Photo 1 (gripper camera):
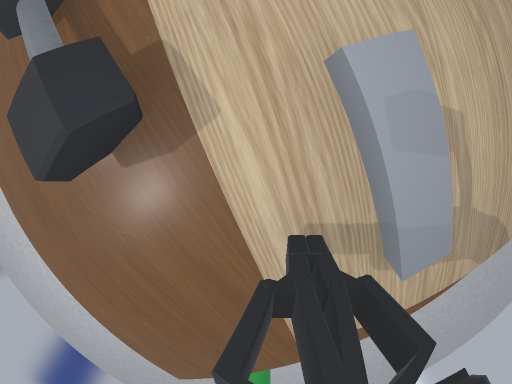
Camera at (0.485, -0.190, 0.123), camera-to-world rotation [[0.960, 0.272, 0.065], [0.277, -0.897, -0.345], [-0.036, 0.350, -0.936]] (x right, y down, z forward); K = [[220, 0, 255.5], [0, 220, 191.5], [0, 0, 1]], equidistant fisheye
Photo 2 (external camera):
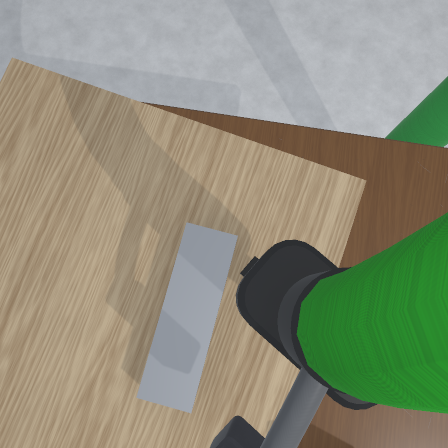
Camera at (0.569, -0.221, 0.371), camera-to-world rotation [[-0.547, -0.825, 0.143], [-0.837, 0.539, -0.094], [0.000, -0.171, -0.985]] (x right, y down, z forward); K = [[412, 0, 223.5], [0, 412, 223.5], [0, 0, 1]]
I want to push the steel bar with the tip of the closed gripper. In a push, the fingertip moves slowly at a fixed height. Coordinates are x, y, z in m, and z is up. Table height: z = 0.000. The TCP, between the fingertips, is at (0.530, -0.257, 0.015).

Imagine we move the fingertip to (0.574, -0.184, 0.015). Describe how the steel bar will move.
It slides along with almost no turn.
